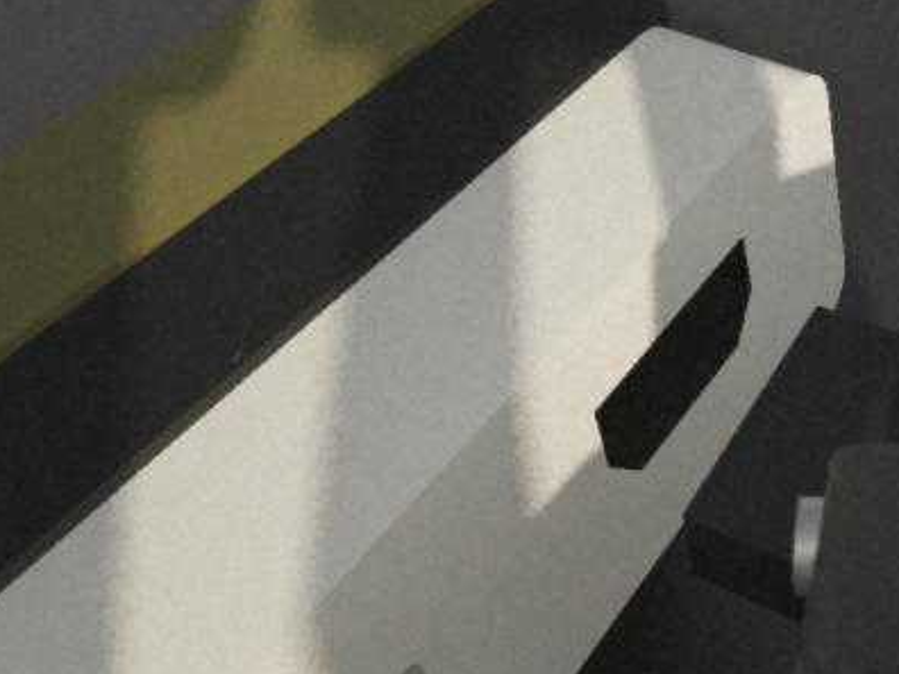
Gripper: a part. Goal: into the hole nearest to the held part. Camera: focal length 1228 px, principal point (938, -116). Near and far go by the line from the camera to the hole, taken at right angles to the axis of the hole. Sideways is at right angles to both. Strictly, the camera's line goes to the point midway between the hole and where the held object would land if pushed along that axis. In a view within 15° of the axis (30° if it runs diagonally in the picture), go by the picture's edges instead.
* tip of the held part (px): (758, 448)
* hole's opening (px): (683, 362)
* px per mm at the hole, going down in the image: 11.7
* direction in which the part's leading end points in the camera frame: [-0.92, -0.19, 0.34]
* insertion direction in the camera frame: [-0.89, -0.20, 0.41]
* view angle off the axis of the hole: 62.0 deg

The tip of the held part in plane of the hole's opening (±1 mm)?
no

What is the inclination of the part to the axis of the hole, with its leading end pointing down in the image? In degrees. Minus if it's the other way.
3.3

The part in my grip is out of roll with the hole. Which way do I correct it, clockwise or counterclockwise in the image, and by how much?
Counterclockwise, by 2.2°.

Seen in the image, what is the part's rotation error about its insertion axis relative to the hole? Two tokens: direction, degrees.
clockwise 2.2

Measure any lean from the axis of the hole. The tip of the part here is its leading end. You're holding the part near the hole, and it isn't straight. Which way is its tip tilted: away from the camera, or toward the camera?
toward

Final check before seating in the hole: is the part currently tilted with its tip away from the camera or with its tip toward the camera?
It is tilted with its tip 3.2° toward the camera.

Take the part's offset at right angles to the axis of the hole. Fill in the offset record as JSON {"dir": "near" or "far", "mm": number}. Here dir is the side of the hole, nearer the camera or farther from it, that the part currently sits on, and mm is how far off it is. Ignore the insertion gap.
{"dir": "near", "mm": 8}

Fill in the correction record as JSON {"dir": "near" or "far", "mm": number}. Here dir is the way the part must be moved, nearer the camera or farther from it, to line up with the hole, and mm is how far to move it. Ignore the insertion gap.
{"dir": "far", "mm": 8}
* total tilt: 4.6 deg
